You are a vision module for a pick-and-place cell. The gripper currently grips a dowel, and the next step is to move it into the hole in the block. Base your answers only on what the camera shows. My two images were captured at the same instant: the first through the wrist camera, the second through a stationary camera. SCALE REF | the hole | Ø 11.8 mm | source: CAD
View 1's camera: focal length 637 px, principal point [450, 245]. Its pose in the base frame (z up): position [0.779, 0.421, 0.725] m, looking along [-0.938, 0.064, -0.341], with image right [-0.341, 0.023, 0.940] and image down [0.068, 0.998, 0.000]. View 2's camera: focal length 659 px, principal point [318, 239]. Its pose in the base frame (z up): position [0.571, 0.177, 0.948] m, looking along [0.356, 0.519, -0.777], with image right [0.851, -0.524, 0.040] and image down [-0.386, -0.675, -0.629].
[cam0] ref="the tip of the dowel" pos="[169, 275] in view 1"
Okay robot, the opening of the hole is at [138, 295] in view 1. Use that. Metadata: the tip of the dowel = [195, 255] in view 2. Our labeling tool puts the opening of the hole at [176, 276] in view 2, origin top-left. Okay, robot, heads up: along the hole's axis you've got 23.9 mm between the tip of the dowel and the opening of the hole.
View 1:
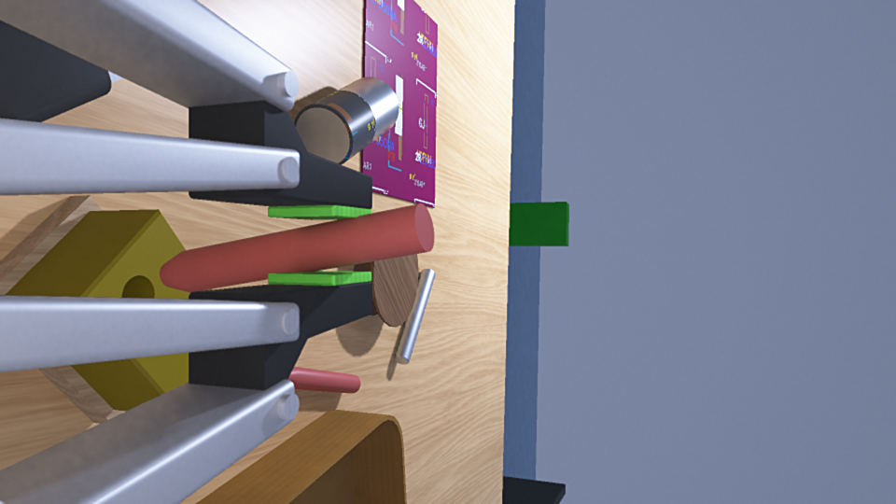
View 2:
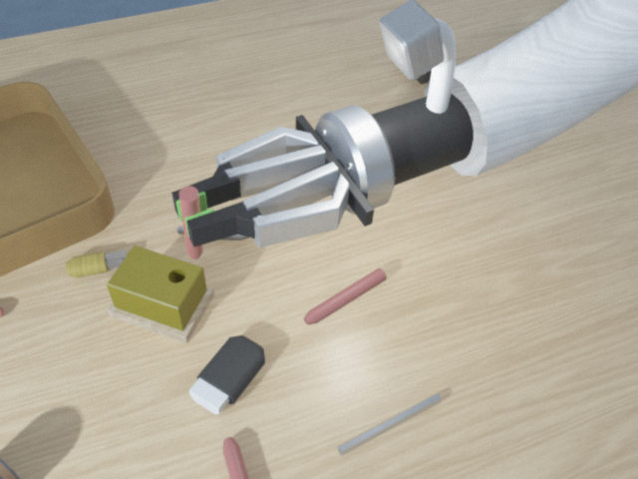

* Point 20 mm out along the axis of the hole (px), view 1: [194, 297]
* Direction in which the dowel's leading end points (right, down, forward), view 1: [-0.93, 0.16, 0.33]
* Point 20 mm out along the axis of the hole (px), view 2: [173, 258]
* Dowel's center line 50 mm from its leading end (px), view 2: [190, 214]
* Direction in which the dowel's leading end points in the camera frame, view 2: [-0.11, 0.51, 0.86]
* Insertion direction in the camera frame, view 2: [-0.04, 0.63, 0.78]
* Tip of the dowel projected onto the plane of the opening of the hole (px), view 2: [199, 276]
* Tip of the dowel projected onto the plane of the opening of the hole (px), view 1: [98, 273]

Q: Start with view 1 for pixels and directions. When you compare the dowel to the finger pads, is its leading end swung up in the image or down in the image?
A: Down

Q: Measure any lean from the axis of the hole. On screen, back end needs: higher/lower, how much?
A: Lower, 9.2°

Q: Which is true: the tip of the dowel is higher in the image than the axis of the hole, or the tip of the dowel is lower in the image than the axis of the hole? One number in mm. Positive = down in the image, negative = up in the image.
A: -5.9

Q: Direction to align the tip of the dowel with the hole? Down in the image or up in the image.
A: Down

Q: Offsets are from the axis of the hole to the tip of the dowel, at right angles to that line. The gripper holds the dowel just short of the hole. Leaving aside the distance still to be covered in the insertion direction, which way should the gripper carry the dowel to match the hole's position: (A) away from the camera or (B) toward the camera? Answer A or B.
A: A

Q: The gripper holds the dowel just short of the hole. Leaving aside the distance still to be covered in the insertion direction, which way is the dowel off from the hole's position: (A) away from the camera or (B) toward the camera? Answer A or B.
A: B

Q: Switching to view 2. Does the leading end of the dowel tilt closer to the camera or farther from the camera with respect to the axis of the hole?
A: Farther

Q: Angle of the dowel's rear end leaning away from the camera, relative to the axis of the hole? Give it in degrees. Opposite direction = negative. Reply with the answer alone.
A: -9.1
